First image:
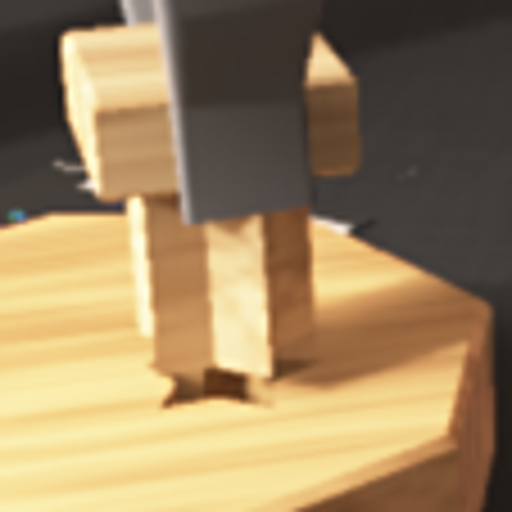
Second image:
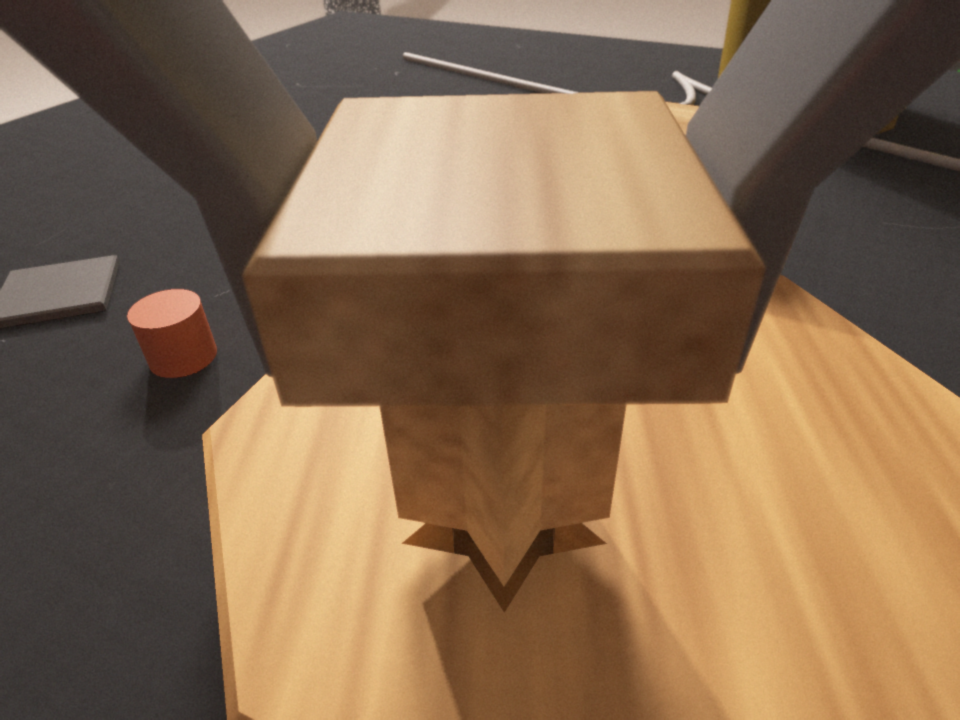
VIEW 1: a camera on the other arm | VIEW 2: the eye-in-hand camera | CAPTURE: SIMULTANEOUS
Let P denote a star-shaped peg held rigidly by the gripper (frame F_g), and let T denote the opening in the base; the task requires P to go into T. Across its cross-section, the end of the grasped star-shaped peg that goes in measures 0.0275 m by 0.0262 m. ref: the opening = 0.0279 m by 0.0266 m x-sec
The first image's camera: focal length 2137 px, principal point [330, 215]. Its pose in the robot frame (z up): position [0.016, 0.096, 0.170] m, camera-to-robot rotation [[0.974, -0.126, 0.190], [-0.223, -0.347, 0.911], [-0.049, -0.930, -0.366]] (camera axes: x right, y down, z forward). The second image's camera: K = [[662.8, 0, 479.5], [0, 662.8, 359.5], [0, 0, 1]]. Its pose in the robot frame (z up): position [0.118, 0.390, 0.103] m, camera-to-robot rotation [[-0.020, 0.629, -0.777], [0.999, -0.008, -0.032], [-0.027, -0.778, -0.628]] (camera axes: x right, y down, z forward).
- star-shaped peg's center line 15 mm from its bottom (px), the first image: [217, 253]
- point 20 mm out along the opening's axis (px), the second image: [502, 413]
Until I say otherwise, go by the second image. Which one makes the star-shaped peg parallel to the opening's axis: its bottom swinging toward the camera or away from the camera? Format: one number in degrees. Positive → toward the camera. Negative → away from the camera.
0
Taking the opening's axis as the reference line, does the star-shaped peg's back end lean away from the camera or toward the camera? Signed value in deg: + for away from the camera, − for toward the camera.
0
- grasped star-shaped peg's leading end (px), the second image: [503, 491]
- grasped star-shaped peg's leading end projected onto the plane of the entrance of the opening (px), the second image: [503, 516]
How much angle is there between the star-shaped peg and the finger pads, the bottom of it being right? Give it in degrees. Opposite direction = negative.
0
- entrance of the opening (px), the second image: [503, 516]
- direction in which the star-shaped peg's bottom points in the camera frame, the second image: [0.03, 0.78, 0.63]
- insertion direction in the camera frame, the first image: [0.05, 0.93, 0.37]
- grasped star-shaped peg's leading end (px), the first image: [223, 343]
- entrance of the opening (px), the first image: [226, 375]
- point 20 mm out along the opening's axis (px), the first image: [217, 256]
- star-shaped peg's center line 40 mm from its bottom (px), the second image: [500, 223]
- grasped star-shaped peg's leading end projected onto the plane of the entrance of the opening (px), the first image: [226, 375]
